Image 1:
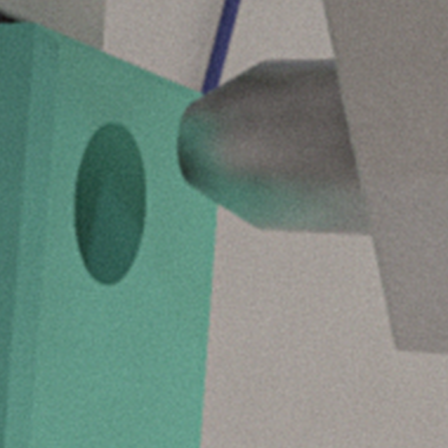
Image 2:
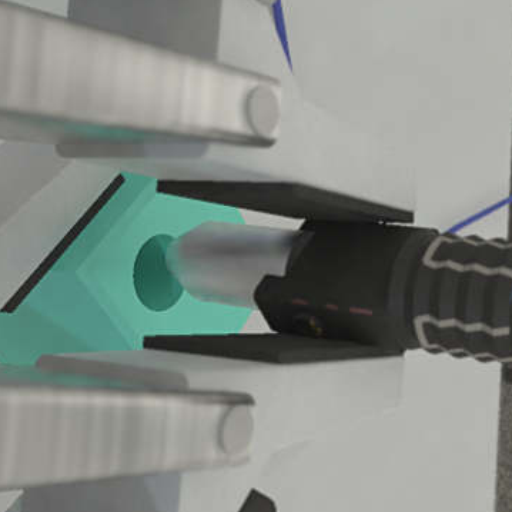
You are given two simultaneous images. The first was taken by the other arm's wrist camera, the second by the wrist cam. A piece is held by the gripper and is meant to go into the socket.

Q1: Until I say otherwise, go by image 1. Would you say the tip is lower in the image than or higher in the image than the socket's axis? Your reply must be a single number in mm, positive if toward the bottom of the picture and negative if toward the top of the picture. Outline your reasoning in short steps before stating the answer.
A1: Tip at [197, 144], socket at [112, 204]
Gap along the axis ≈ 6.8 mm
Pushed straight in, it lands at [113, 142]
Its miss has a component of 61.1 px toward the top of the picture
Scale that way ≈ 13.51 px/mm
Offset = 61.1 / 13.51 = 4.5 mm
So: -4.5
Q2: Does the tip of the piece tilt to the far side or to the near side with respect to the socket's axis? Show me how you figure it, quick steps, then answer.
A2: Tip at [197, 144]
10 mm back along its center line: [327, 146]
If it were straight, that would be at [331, 147]
The difference has a component of 3.4 px to the near side
At about 4.43 px/mm, that's 3.4 / 4.43 = 0.8 mm
Its tail end leans asin(0.8 / 10) = 5° that way, so its tip points to the far side
So: far side
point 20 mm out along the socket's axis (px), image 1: [374, 215]
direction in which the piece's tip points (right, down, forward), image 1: [-0.87, -0.06, 0.49]
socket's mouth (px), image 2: [161, 272]
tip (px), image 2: [181, 257]
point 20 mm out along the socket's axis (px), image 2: [268, 280]
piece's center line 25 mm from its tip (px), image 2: [319, 276]
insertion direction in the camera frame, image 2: [-0.92, -0.05, 0.38]
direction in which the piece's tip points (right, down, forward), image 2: [-0.90, -0.11, 0.43]
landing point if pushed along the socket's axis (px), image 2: [145, 254]
